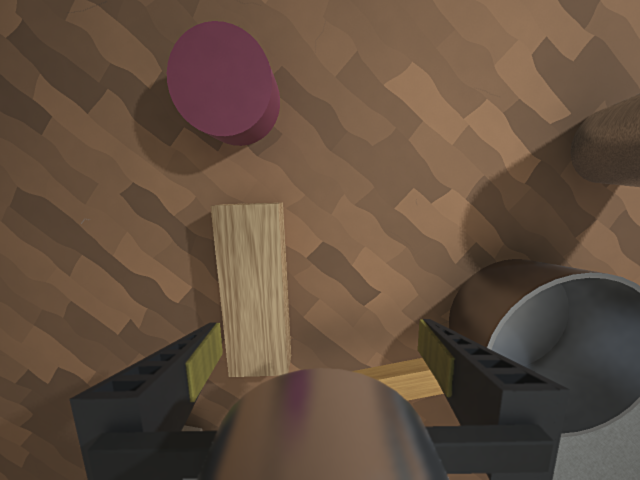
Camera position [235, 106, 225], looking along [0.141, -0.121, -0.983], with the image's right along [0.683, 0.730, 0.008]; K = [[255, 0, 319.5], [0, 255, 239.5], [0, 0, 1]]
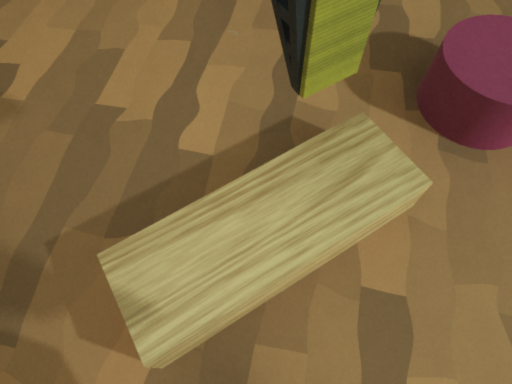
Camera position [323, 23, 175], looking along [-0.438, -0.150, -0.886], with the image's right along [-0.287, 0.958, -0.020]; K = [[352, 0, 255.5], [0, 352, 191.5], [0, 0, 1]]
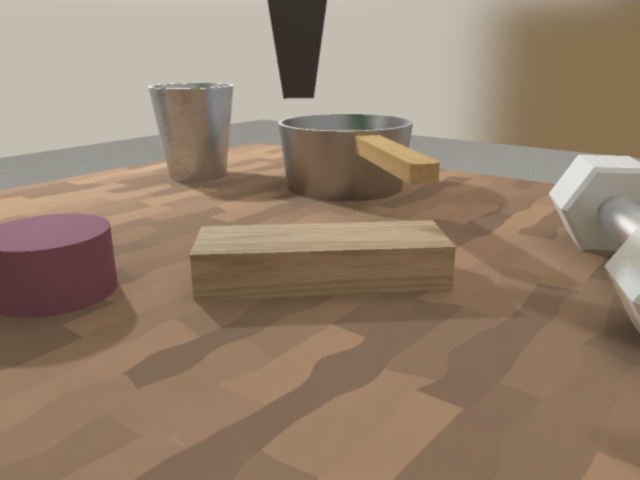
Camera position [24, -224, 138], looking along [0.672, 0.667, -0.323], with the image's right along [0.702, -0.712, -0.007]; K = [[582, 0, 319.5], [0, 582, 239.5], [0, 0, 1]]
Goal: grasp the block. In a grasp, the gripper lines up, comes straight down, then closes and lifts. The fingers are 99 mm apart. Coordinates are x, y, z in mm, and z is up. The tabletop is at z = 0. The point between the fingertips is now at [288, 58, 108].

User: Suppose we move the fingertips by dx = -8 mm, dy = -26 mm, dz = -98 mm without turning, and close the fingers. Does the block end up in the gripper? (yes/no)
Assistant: no

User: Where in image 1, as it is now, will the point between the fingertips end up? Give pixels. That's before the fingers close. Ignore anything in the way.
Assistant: [291, 287]

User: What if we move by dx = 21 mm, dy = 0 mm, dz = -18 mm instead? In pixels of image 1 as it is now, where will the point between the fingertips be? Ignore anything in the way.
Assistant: [344, 343]

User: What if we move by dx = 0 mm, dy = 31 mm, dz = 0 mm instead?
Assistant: [366, 296]

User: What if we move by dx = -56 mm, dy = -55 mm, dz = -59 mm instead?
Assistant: [211, 287]

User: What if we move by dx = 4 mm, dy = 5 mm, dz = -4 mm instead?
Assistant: [332, 330]

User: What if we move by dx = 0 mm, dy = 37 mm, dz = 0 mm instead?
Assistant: [376, 288]

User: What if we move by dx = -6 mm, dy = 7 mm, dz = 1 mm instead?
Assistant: [322, 320]

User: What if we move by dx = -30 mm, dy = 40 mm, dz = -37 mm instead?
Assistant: [334, 228]

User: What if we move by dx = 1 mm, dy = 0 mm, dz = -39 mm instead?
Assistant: [320, 304]
